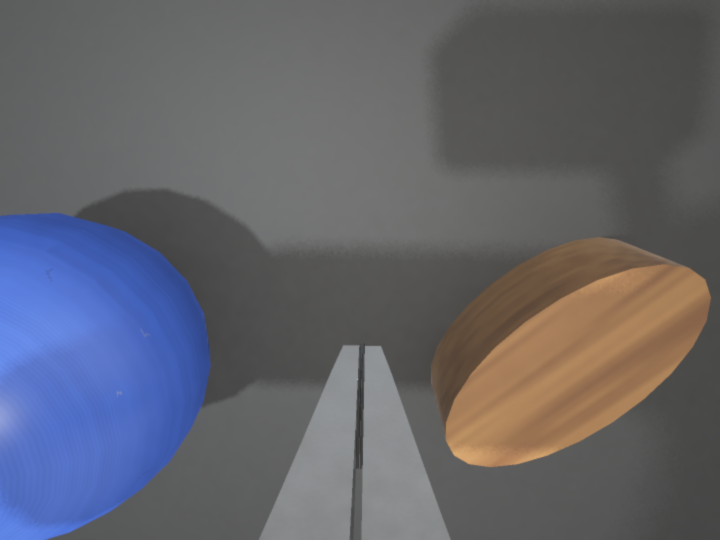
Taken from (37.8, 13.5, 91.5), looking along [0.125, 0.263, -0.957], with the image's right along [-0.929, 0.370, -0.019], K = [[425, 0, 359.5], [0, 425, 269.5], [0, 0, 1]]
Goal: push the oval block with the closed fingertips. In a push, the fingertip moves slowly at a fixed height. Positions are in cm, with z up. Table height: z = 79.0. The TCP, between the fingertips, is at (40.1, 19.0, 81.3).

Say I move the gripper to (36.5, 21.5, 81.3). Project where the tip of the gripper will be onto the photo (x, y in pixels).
(518, 404)

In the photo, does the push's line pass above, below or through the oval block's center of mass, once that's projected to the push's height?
Below it

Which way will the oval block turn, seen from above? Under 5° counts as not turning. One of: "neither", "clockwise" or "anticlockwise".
anticlockwise

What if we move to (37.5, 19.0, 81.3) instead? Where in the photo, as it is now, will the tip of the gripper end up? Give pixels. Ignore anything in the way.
(454, 337)
